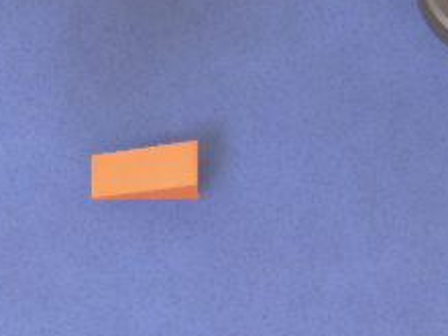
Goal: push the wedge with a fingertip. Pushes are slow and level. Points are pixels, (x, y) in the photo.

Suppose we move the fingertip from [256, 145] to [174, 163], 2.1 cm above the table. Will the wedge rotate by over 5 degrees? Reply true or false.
false
